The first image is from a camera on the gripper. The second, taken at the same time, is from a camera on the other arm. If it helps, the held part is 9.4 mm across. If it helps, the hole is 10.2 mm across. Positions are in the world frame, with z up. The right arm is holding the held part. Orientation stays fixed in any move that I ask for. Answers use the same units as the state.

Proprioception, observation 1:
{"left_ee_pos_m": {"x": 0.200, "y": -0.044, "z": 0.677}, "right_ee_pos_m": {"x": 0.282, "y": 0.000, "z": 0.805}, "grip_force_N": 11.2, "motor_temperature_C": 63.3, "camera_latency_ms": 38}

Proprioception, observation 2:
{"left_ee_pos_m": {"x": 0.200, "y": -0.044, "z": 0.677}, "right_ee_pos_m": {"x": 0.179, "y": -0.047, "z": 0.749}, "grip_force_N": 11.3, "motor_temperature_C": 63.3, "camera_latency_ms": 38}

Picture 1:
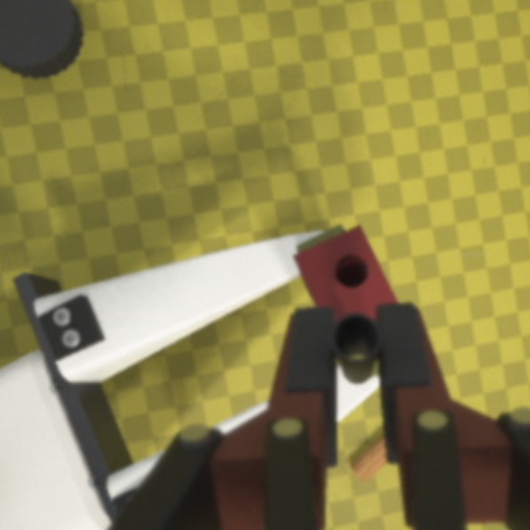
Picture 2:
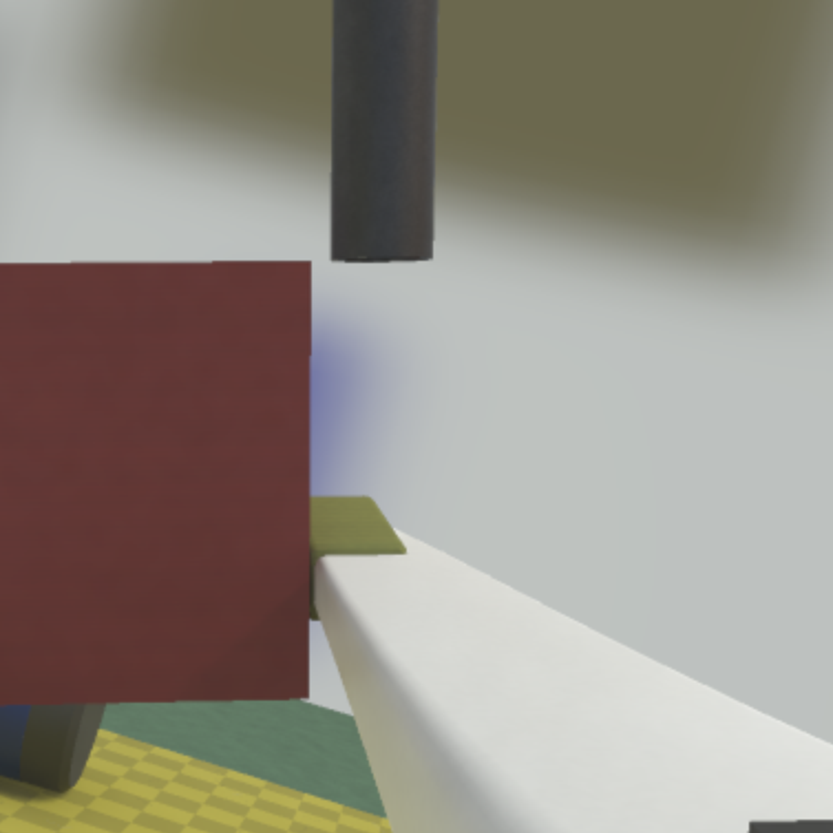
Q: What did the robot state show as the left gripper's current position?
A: {"x": 0.200, "y": -0.044, "z": 0.677}
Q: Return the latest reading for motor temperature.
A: 63.3 C
